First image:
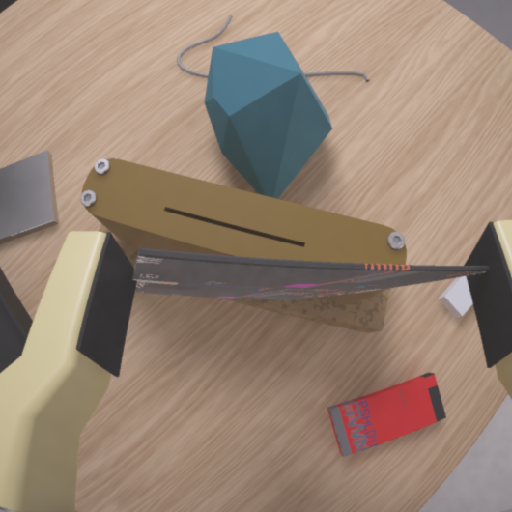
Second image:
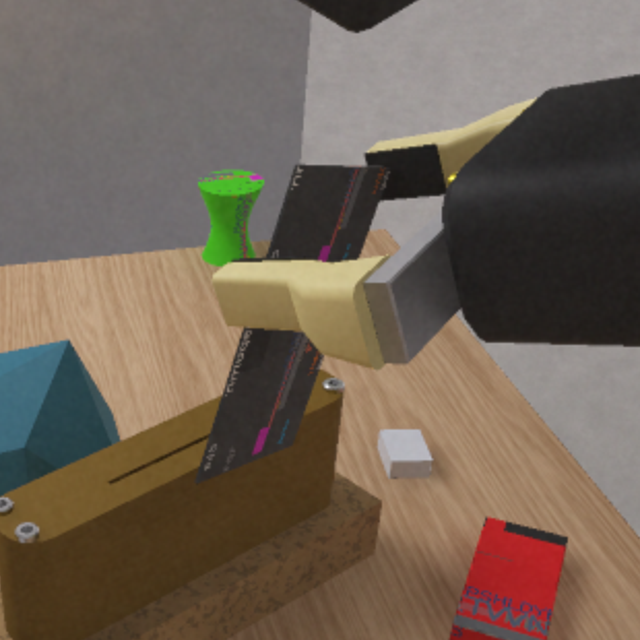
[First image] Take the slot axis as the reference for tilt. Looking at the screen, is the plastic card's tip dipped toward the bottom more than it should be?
No
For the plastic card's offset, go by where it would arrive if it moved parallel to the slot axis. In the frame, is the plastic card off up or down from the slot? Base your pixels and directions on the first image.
down
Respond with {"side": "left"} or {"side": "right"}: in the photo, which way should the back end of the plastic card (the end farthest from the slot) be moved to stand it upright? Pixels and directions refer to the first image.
{"side": "left"}
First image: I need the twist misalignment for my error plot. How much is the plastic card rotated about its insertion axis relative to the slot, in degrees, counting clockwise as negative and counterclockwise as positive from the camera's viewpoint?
15°
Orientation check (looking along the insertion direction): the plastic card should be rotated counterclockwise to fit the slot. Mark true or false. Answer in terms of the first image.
False
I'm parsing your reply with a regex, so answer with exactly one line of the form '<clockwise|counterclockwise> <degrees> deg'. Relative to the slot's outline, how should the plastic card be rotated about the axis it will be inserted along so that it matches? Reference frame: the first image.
clockwise 15 deg
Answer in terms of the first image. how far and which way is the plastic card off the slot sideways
4.6 mm left
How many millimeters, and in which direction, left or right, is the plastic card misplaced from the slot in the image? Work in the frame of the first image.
4.6 mm, left
